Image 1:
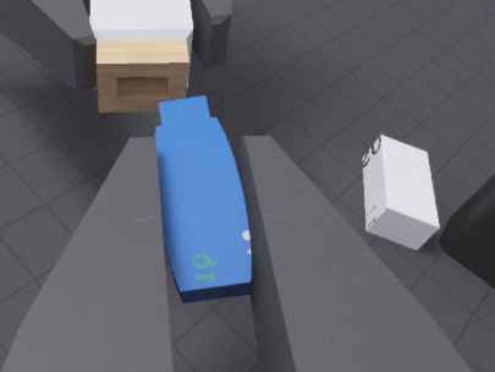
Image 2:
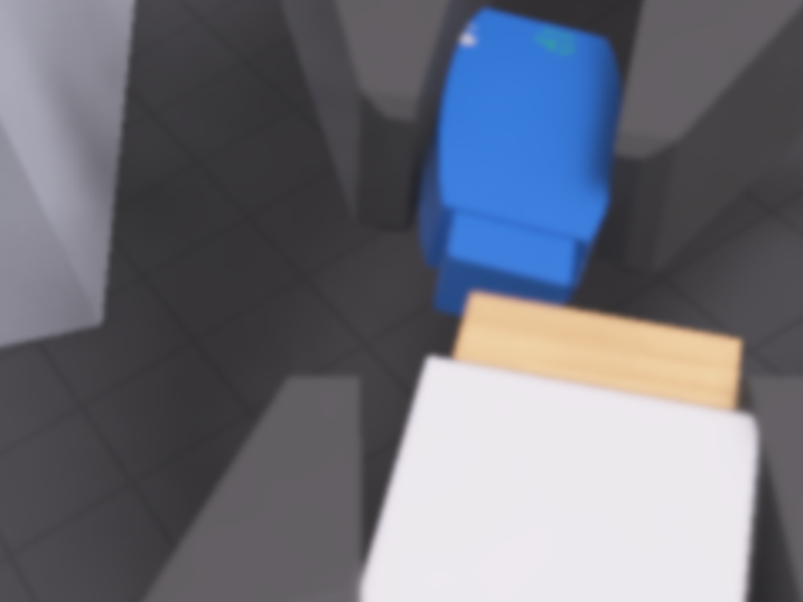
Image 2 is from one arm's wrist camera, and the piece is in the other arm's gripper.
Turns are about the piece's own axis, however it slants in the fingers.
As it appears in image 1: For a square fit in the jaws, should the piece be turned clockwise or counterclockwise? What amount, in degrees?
Clockwise, 8.1°
